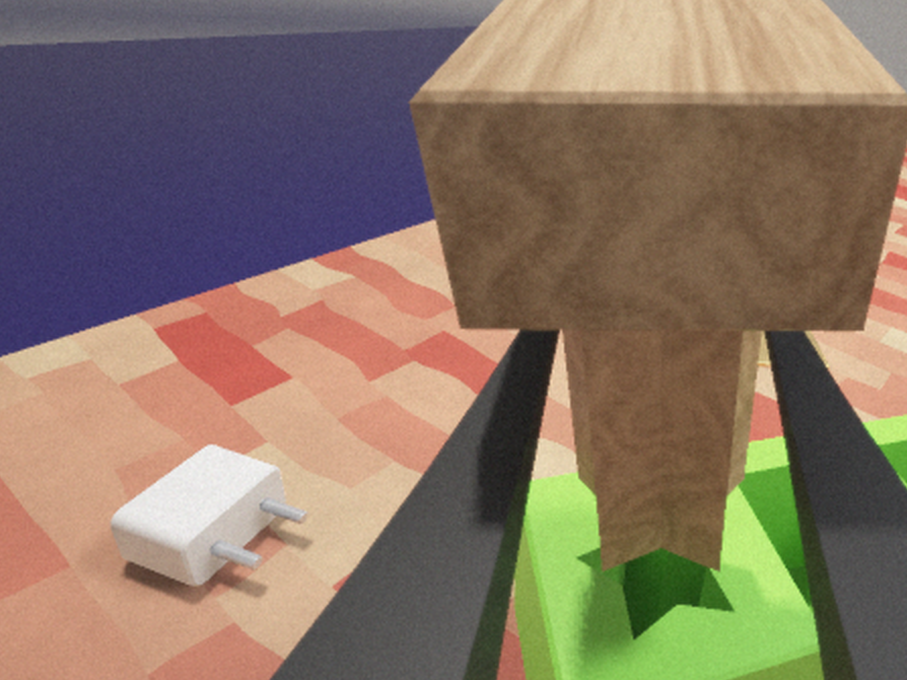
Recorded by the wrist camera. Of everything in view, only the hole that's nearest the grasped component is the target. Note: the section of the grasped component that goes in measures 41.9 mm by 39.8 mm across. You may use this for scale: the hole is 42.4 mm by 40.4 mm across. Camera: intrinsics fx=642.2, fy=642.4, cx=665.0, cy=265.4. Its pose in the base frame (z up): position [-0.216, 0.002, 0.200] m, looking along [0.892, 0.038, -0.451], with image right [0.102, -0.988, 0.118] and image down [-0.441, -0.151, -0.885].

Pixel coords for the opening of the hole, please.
(660, 562)
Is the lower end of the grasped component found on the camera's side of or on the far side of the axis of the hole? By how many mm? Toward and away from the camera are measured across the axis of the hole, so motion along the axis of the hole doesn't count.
1.0 mm to the camera's side
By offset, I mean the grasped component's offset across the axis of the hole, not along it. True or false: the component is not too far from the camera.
True
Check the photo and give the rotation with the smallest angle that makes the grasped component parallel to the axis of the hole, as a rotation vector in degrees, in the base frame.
[6, 8, 0]
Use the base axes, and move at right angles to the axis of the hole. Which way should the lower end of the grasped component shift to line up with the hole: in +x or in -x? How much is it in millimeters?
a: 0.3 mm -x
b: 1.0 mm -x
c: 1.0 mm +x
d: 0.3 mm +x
c
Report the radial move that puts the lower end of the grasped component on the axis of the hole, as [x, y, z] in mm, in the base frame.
[1.0, -2.3, 0.0]
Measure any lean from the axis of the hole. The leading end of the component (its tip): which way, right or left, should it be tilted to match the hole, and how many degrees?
Left, 5°
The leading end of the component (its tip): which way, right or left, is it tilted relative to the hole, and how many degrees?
Right, 5°
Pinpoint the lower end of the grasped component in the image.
(661, 504)
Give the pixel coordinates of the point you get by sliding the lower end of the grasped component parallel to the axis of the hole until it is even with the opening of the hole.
(651, 564)
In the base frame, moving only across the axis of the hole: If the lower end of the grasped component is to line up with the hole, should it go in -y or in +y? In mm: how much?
2.3 mm -y
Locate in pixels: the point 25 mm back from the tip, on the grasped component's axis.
(661, 435)
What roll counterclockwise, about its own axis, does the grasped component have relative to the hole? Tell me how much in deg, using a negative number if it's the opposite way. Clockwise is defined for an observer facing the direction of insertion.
-19
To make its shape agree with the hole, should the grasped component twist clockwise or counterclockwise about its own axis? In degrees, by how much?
19 degrees counterclockwise
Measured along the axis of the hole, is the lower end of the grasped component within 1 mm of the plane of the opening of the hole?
no
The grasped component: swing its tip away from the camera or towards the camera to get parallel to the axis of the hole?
towards
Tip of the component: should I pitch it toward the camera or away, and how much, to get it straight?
Toward, 8°
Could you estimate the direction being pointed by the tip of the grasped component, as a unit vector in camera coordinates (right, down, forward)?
[-0.01, 0.83, 0.56]
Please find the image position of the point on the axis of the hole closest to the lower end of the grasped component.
(670, 503)
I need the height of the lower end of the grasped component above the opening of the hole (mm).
21.4
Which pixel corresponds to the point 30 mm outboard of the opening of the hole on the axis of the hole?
(675, 477)
